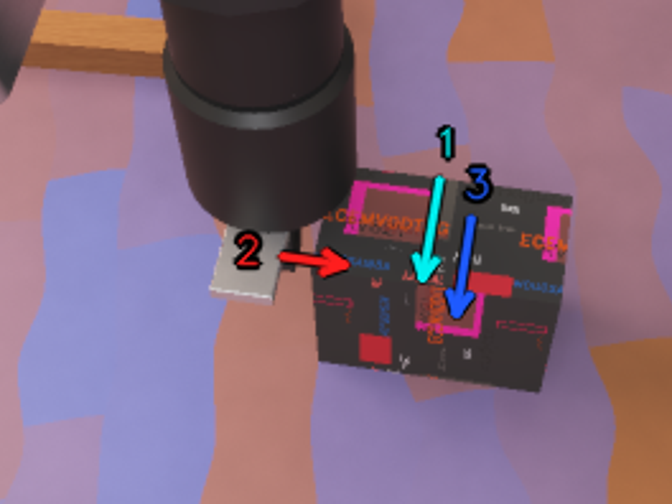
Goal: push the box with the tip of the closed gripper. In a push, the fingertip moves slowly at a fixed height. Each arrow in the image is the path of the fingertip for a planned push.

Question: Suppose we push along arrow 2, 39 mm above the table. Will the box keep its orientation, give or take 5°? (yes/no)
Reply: yes
